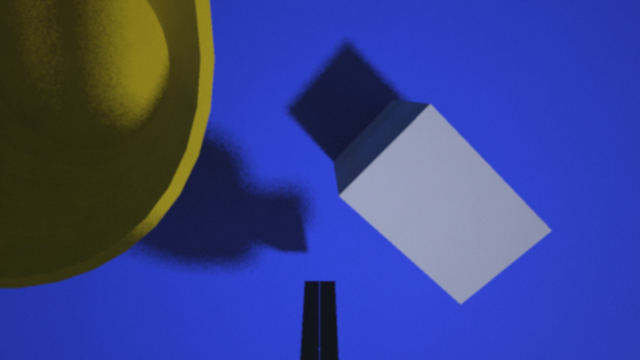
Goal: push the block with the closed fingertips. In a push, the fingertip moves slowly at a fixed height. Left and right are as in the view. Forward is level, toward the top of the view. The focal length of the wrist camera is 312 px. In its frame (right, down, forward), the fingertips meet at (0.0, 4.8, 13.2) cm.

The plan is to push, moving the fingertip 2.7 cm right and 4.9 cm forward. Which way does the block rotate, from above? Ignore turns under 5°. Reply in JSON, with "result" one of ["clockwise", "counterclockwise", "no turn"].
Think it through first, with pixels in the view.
The push goes from (319, 293) to (391, 183).
In the view, it goes mostly up.
The center of mass is at (423, 190). Projected to the push's height, it's at (426, 193).
The push's line passes left of the center of mass.
Pushing up, left of the center of mass, turns it clockwise.
Answer: {"result": "clockwise"}
